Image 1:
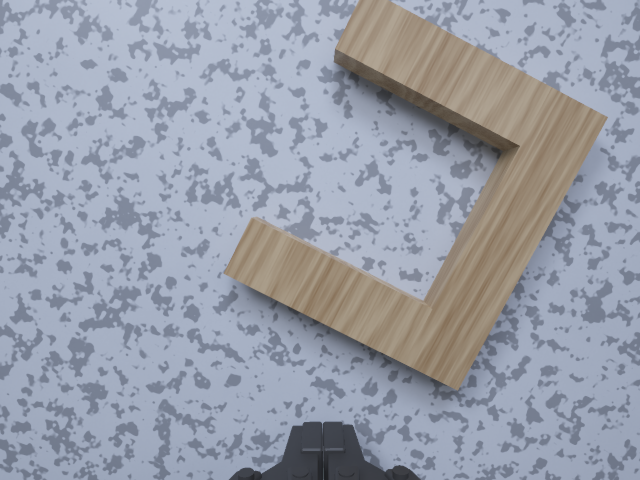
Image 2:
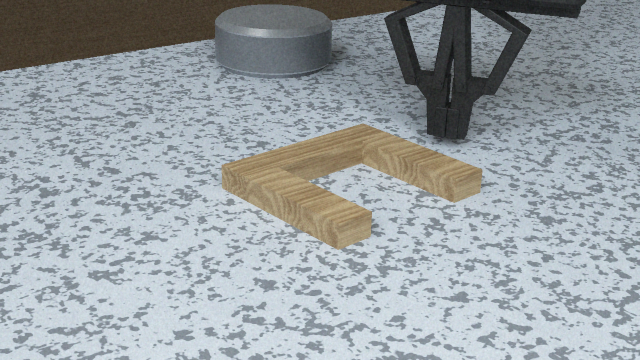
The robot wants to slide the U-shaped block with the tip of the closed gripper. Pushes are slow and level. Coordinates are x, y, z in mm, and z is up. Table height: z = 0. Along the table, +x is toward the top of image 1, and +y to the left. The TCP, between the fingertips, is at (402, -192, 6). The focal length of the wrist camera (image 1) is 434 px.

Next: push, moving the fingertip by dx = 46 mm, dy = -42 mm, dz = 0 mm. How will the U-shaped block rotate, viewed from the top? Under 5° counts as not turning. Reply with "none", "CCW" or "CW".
CCW
